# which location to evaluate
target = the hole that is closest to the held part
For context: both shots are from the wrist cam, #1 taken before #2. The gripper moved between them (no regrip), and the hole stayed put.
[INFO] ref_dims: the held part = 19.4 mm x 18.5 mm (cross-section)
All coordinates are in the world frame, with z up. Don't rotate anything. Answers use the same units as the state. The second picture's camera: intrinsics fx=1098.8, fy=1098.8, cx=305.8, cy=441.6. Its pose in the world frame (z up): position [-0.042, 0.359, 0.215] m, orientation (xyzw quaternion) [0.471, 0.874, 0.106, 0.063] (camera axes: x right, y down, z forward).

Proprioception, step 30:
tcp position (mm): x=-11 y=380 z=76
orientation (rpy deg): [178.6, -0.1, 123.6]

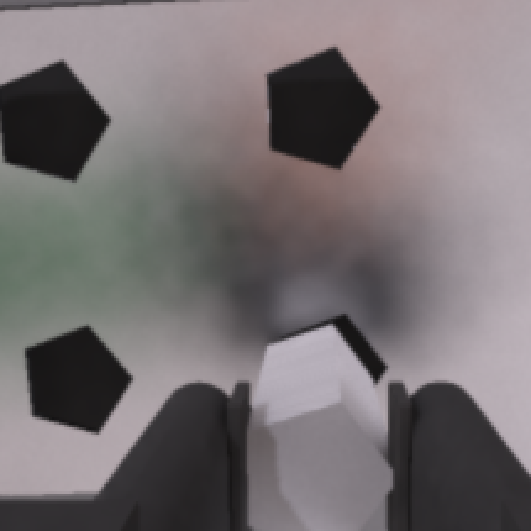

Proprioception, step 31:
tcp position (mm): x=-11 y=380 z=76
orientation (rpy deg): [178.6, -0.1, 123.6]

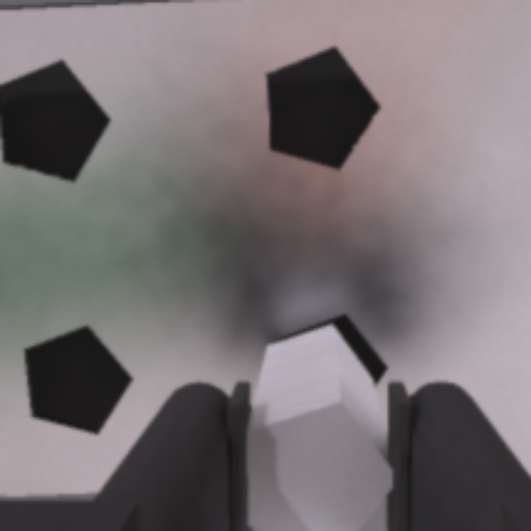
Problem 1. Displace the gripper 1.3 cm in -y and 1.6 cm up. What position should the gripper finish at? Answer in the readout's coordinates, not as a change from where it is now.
x=-11 y=367 z=92
